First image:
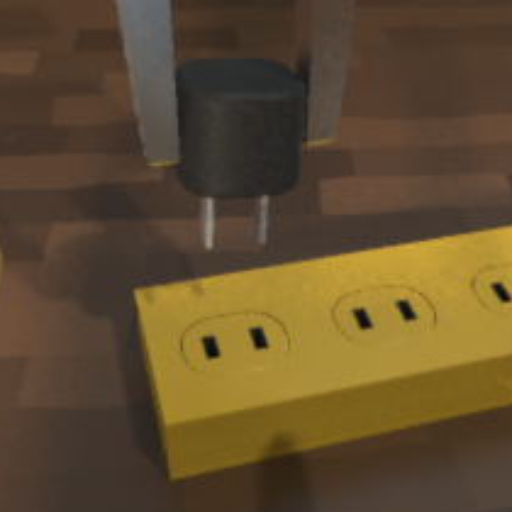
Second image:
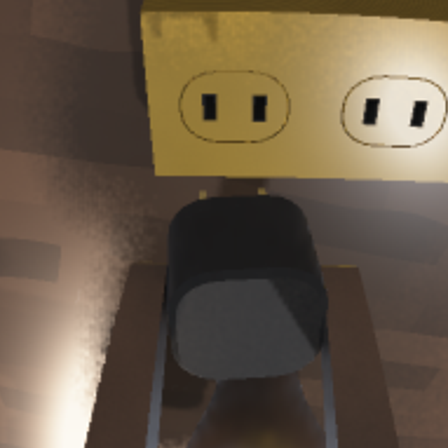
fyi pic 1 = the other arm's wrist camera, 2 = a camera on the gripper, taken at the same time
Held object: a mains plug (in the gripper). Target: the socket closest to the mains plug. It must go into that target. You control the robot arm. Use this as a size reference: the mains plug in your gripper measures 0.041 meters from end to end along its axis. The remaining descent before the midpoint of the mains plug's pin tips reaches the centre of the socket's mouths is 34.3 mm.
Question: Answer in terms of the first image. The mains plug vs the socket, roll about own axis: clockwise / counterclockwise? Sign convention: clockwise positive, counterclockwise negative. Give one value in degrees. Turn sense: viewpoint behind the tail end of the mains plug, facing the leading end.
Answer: 0
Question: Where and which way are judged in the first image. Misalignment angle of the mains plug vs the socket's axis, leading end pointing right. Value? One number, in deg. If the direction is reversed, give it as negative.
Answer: -4
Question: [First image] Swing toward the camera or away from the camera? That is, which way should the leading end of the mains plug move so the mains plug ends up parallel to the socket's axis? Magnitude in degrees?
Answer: 10° away
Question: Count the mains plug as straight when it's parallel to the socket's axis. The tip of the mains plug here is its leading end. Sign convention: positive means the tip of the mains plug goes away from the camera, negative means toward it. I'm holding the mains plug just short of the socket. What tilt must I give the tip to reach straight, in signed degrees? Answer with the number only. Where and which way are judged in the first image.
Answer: 10
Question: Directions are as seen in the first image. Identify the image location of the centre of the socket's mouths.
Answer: (234, 342)
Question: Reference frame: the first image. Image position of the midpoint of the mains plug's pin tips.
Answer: (233, 240)
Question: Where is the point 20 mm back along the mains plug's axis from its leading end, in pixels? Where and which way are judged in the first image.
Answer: (236, 163)
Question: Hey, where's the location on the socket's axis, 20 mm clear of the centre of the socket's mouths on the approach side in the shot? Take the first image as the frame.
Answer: (232, 284)
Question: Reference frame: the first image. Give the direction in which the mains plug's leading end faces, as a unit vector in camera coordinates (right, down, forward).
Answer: [-0.09, 0.88, 0.46]
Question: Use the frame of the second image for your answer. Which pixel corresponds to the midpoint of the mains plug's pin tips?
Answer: (231, 201)
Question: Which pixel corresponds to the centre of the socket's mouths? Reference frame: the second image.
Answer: (234, 108)
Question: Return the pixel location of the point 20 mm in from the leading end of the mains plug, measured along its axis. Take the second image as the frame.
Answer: (239, 257)
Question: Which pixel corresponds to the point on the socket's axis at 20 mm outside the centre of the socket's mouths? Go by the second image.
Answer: (232, 156)
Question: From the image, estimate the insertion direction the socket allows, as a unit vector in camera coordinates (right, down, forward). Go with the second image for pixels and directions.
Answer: [0.00, -0.75, 0.66]
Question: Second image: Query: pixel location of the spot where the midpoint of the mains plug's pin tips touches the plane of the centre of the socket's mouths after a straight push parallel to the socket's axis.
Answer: (235, 111)
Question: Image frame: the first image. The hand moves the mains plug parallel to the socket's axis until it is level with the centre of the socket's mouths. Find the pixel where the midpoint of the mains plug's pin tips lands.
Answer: (236, 344)
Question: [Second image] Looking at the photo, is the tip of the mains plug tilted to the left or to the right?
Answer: To the left.
